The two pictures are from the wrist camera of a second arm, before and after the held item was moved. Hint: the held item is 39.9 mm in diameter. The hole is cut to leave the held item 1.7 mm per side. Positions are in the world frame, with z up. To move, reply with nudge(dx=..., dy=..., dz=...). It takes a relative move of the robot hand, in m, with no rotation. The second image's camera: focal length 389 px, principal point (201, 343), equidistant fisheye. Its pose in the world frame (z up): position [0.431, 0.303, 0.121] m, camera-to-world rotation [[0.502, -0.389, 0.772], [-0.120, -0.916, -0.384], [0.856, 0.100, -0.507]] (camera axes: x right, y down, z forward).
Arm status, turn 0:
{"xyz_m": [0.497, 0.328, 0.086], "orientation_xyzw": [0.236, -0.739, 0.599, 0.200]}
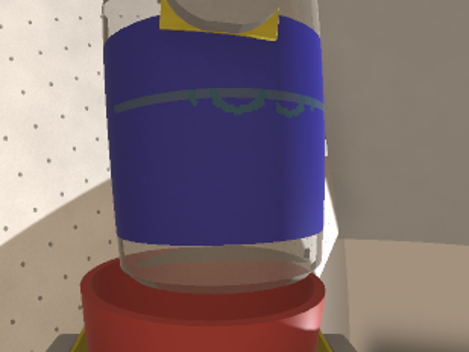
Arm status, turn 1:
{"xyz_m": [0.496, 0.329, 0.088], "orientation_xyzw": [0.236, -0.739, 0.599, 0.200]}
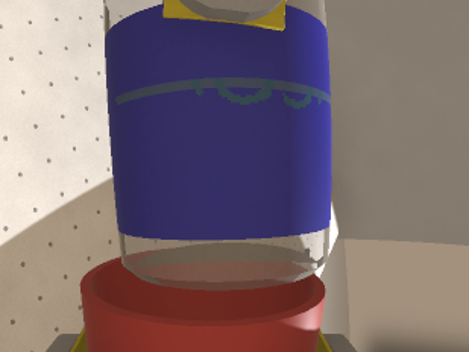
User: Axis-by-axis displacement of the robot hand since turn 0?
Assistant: [-0.001, 0.001, 0.002]
